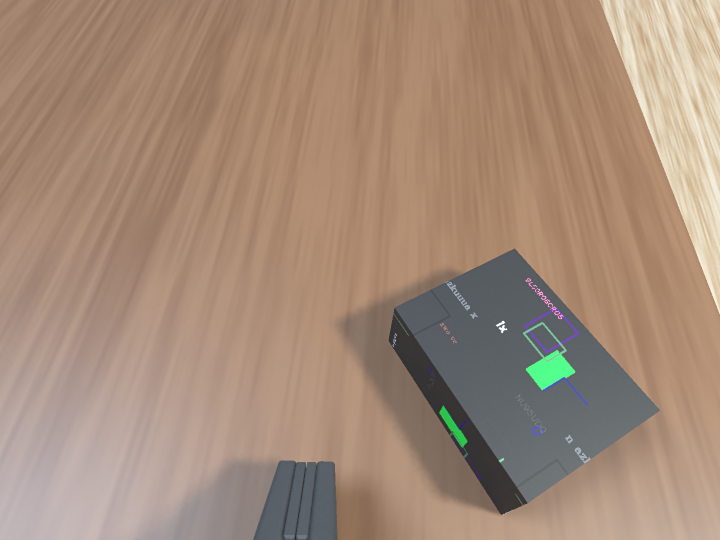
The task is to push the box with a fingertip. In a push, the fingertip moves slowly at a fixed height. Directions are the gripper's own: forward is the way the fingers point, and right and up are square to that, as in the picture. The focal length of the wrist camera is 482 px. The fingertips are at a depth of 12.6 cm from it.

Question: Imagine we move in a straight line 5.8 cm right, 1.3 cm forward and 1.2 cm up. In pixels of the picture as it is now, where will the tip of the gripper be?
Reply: [515, 424]

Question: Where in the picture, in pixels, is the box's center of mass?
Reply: [508, 371]

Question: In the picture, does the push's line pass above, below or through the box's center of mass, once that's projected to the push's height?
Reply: Below it

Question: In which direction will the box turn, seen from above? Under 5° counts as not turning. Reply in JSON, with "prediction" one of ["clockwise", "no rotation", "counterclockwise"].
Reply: {"prediction": "counterclockwise"}

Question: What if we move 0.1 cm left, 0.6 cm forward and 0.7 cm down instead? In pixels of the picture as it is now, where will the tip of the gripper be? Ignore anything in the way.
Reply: [304, 492]

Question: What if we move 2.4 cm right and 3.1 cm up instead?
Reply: [404, 381]

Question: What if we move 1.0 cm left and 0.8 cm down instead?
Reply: [269, 510]

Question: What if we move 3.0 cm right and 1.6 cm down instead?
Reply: [418, 539]

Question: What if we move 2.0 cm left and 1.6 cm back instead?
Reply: [211, 534]

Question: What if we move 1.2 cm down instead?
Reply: [306, 523]

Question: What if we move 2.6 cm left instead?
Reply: [204, 484]
